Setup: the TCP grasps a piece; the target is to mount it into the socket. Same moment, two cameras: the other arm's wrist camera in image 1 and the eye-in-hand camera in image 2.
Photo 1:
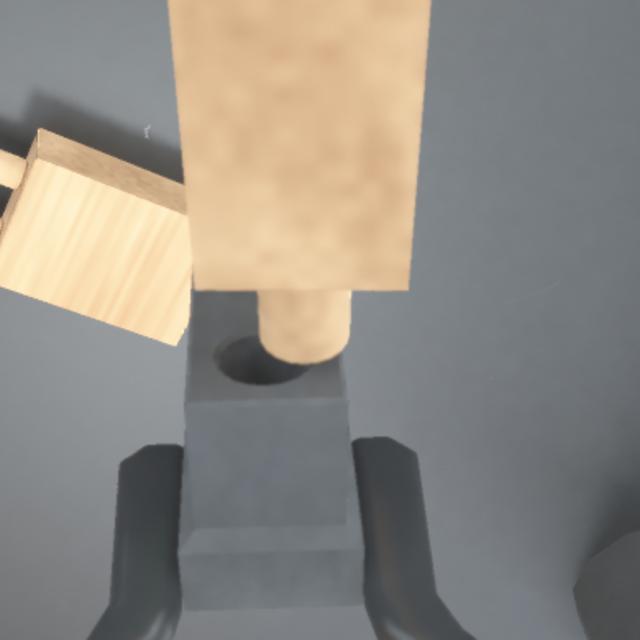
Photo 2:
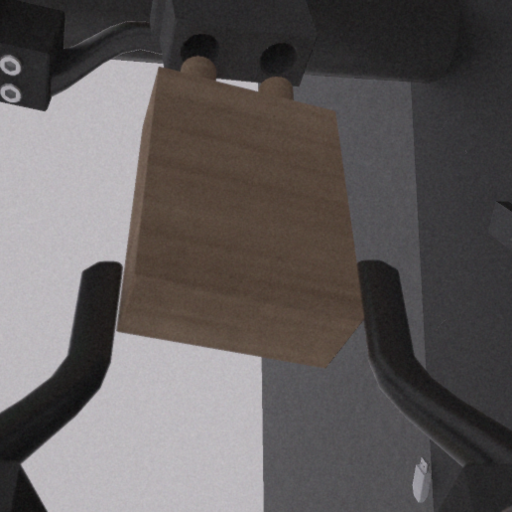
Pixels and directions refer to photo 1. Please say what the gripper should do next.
Swing the piece's rear end 8 degrees away from the camera, pivoting on its tip. Roll it 4 degrees counterclockwise, as seen from its rear end. Shift the piece 4.0 mm left. Then push it straight in.

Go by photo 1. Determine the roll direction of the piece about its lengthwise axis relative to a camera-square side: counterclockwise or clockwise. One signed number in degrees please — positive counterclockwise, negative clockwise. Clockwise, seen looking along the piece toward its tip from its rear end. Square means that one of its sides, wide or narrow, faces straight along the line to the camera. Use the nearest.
-1

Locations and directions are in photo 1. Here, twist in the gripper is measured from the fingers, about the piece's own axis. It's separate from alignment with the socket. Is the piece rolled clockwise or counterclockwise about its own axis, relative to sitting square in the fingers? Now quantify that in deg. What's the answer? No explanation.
18 degrees clockwise

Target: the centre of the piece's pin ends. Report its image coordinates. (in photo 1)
(306, 273)

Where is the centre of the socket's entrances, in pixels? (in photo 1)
(262, 302)

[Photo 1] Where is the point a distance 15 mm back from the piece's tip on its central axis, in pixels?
(306, 125)

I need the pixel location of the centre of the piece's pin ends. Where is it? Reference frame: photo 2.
(237, 79)

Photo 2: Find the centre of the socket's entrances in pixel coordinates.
(240, 55)

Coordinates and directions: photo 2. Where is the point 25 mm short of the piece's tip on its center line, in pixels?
(237, 159)

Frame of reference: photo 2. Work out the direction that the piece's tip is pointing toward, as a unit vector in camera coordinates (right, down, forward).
[0.02, -0.77, 0.64]

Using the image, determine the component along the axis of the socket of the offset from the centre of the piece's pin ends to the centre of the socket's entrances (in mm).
2.9

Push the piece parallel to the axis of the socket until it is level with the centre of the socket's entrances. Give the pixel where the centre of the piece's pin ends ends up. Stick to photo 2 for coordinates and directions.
(235, 71)

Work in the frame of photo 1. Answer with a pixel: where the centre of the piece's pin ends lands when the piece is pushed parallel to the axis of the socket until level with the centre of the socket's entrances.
(306, 301)

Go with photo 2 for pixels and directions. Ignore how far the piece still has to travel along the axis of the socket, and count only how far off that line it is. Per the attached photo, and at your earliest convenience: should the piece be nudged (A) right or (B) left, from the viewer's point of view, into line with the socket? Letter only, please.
A

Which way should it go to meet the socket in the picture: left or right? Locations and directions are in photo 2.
Right
